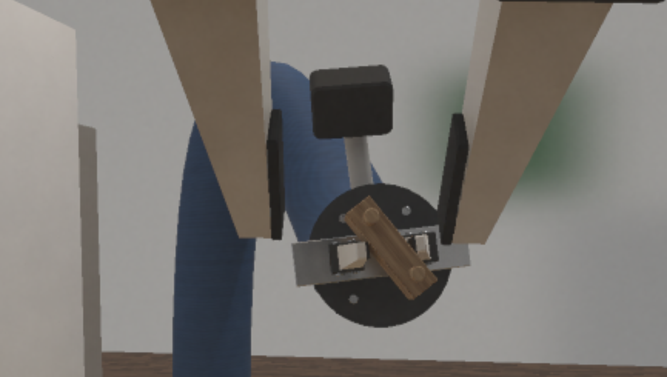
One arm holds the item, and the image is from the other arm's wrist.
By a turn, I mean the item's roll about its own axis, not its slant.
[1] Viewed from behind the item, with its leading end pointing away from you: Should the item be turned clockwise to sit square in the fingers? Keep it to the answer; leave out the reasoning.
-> No
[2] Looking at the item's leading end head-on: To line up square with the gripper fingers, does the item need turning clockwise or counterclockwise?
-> Clockwise
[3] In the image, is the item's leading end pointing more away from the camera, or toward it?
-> Toward
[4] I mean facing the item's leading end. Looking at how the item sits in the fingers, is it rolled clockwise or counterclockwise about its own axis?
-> Counterclockwise
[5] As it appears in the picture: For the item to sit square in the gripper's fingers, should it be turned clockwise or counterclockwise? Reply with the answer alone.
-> Clockwise
